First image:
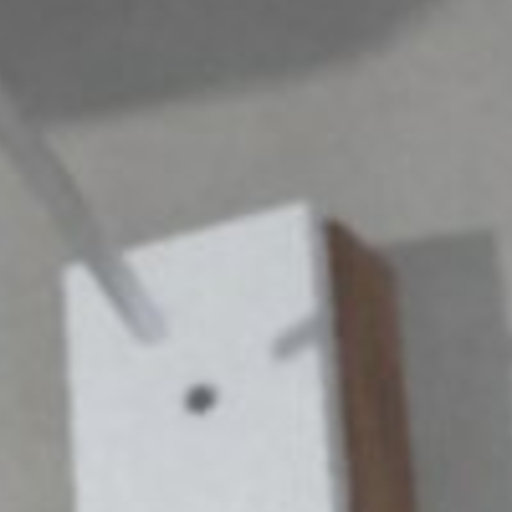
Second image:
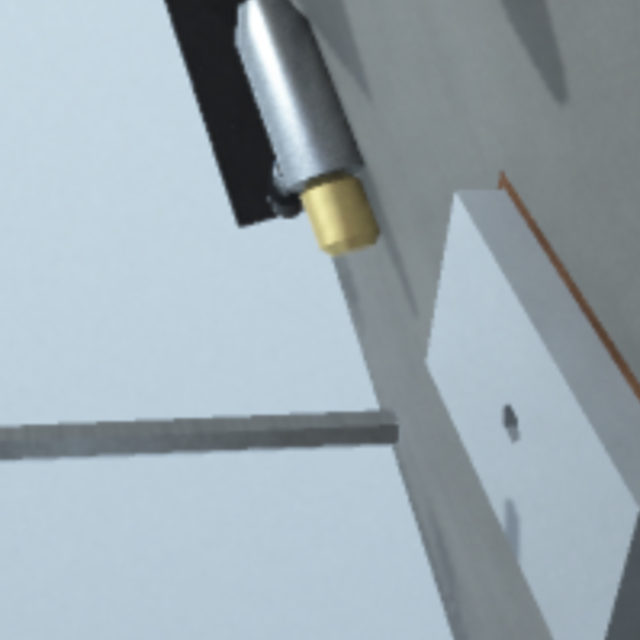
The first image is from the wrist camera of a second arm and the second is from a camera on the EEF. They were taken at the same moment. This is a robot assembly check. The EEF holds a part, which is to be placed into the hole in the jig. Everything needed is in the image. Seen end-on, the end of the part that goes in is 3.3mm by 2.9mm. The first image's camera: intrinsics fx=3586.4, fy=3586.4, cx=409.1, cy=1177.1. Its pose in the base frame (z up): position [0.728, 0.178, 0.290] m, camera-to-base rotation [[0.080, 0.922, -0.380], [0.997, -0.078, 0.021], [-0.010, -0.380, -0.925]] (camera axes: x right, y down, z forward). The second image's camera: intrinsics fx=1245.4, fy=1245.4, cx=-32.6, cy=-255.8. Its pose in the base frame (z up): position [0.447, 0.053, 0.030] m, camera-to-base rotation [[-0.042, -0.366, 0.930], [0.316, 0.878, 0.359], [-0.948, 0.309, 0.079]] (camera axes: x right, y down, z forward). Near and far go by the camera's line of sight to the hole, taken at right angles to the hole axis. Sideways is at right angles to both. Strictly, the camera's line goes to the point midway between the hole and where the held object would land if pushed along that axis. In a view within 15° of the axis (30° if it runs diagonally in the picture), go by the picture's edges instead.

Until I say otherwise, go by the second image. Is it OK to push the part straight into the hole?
Yes. It's lined up and straight, so guide it straight in.
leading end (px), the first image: (154, 332)
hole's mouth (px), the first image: (200, 398)
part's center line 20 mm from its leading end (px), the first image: (64, 203)
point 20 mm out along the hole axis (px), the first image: (116, 277)
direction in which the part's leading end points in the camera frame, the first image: [0.32, 0.34, 0.89]
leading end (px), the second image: (395, 427)
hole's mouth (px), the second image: (510, 423)
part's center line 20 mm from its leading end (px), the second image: (191, 436)
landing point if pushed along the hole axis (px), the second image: (510, 422)
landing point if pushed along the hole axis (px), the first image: (200, 399)
